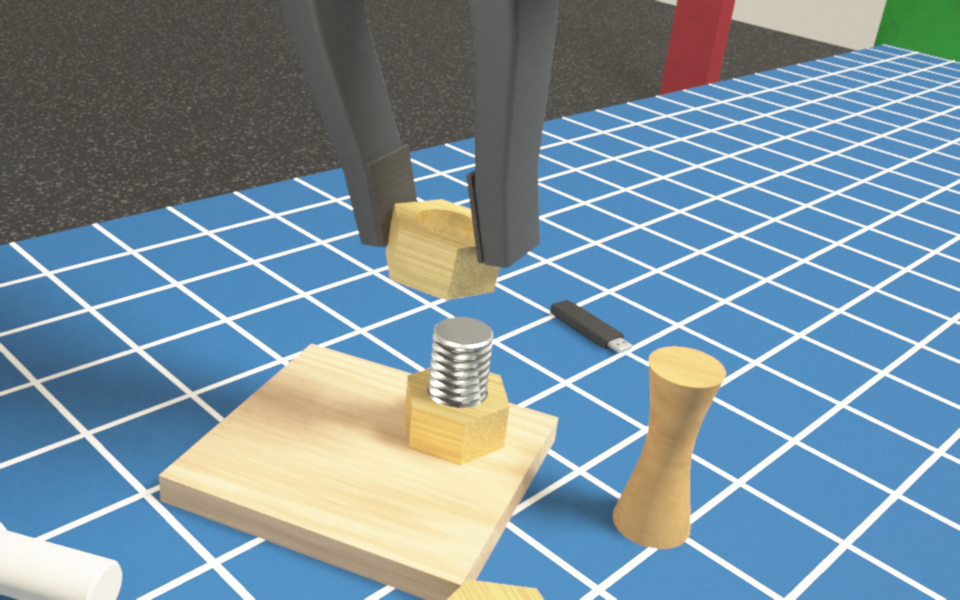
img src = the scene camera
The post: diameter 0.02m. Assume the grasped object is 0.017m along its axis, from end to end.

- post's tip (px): x=463, y=330
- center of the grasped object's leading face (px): x=438, y=272
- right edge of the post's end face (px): x=491, y=333
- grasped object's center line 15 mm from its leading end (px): x=448, y=228
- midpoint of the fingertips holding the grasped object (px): x=447, y=243
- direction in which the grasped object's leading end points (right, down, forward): [-0.20, 0.88, 0.43]
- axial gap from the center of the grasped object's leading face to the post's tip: 0.021 m
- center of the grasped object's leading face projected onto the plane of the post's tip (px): x=433, y=331
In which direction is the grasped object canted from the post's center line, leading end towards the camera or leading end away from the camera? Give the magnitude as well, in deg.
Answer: towards, 1°
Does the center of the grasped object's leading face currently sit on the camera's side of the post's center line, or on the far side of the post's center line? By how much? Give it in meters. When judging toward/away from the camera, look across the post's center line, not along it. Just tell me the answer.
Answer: camera's side, 0.002 m
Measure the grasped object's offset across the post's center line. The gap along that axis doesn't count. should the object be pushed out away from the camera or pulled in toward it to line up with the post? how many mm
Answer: pushed out away from the camera, 2 mm
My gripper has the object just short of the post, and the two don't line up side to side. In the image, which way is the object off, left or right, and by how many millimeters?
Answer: Left, 10 mm
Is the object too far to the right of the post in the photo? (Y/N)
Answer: N
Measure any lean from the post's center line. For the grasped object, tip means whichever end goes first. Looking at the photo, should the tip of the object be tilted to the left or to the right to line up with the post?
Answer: To the right.
